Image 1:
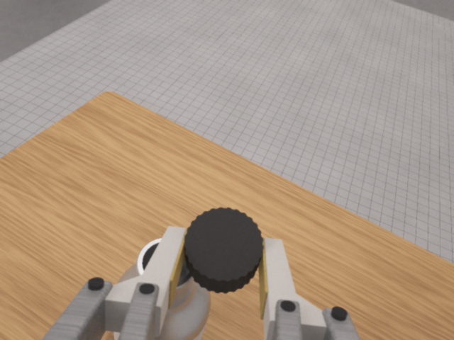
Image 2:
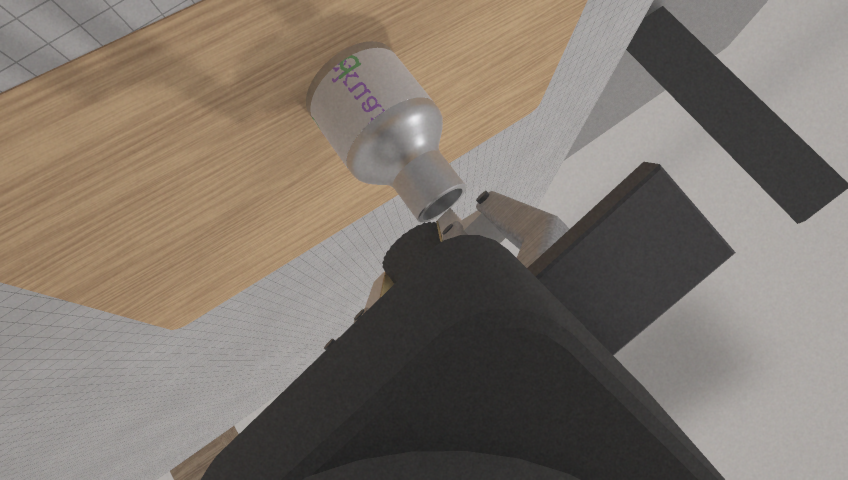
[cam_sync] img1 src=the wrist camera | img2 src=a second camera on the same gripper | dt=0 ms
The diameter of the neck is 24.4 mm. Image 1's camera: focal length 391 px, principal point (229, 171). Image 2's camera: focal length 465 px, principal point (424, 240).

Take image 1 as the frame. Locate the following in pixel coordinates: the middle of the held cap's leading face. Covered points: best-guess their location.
(222, 256)
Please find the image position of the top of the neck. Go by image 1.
(167, 262)
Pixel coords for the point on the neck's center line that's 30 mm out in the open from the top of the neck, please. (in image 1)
(172, 218)
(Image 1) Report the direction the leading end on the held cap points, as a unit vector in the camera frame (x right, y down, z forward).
[-0.06, 0.56, 0.83]
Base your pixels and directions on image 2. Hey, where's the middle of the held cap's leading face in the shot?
(412, 247)
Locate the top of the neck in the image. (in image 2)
(442, 204)
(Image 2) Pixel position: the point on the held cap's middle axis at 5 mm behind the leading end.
(419, 256)
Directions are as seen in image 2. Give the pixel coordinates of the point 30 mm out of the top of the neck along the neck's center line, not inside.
(487, 263)
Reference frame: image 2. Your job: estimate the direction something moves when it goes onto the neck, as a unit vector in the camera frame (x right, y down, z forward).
[-0.57, -0.78, 0.24]
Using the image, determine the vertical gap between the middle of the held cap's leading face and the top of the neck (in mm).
5.3
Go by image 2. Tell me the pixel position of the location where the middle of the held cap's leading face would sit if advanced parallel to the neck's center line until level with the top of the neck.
(405, 237)
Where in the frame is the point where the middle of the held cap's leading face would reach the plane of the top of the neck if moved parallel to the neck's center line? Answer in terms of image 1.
(220, 263)
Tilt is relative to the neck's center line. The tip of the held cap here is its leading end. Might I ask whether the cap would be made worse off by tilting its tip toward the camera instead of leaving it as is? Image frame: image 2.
No
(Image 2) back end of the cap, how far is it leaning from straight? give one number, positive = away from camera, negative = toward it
-11°
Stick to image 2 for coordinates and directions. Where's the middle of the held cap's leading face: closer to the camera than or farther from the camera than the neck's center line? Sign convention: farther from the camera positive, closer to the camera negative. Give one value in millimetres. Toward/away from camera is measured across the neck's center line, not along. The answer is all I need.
7.1
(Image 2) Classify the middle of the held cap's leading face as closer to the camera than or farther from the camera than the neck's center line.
farther
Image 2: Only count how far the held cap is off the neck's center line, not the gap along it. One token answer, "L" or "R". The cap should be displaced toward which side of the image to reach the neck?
R
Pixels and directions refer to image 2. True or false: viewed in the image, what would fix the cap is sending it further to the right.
True
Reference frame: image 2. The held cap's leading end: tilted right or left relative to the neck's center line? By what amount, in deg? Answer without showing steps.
4° left
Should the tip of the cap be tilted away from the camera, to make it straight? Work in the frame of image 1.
No
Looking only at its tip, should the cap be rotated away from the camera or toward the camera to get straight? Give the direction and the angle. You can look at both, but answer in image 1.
Toward the camera, 10°
